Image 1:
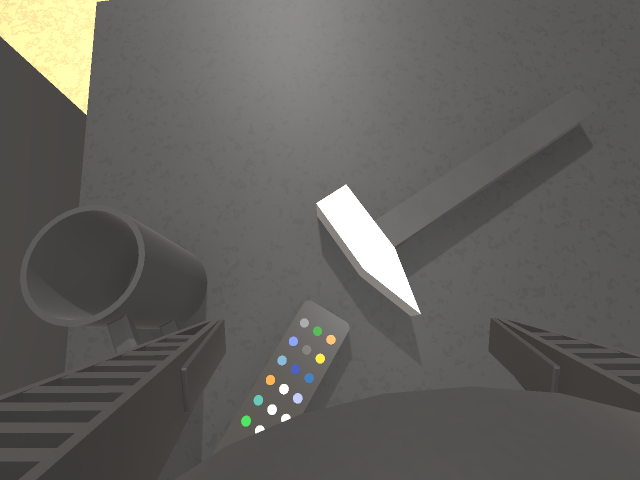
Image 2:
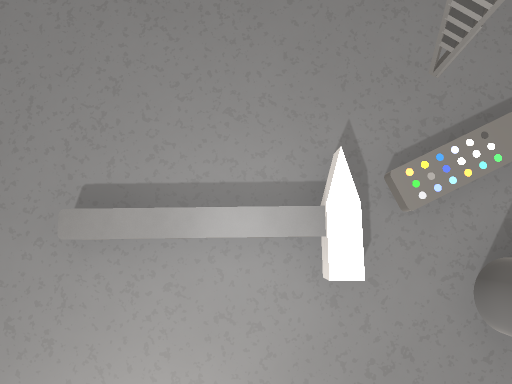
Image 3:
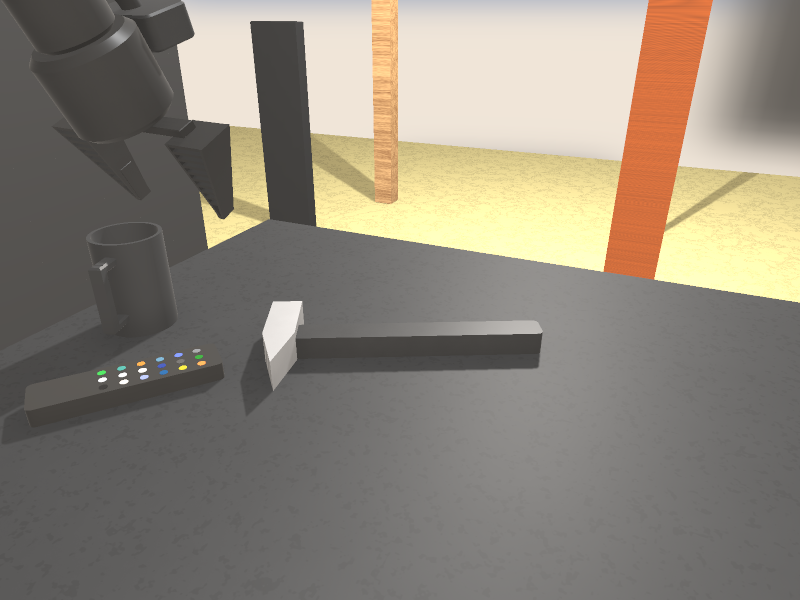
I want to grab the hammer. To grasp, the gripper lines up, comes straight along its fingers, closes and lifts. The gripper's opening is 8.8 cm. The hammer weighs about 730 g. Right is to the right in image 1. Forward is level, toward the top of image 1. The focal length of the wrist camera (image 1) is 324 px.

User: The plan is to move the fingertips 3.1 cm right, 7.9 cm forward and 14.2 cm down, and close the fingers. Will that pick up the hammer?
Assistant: No

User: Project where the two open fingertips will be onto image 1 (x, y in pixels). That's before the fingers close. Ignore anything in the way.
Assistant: (322, 234) and (429, 233)
